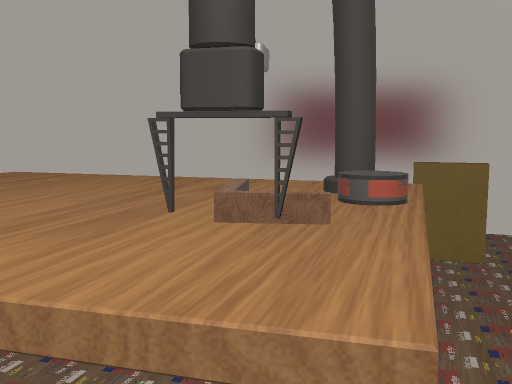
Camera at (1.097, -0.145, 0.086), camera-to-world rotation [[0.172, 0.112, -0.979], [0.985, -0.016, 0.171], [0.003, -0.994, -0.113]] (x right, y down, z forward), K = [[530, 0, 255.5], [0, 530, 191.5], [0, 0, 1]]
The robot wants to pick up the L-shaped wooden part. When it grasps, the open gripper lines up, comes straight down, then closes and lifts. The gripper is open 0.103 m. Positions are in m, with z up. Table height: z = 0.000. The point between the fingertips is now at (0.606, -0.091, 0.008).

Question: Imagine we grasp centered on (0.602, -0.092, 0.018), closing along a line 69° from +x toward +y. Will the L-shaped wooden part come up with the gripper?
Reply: No
